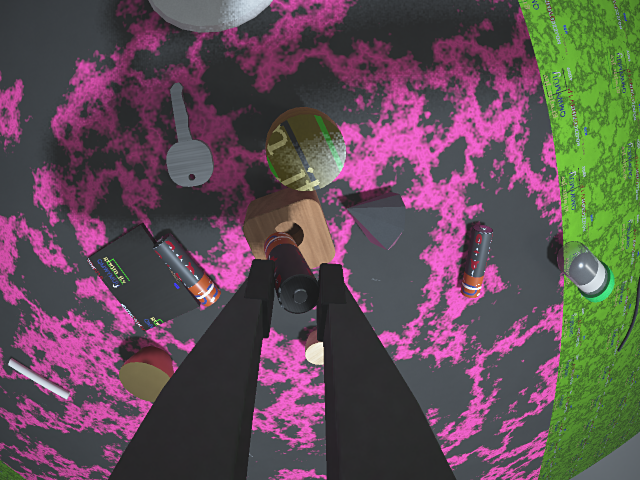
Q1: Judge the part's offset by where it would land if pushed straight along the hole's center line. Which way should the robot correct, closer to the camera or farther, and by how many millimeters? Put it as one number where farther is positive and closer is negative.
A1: +4 mm
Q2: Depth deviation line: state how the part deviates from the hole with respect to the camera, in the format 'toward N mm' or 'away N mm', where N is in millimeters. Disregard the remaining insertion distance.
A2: toward 4 mm
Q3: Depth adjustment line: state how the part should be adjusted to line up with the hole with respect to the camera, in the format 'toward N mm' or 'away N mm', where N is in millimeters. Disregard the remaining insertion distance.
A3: away 4 mm
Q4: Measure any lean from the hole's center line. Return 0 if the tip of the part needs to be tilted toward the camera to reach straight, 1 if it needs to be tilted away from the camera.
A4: 0
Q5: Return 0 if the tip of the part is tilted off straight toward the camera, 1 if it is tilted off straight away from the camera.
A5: 1
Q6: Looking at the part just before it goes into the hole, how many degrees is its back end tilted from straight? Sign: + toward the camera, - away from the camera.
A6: +8°
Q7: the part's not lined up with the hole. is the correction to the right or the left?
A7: to the right
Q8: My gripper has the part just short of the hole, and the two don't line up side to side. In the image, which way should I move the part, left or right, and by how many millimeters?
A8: Right, 4 mm
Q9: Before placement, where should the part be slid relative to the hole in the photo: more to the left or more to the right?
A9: It should be slid more to the right.
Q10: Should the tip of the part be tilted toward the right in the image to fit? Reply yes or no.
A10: yes
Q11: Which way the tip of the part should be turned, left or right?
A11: It should be turned to the right.
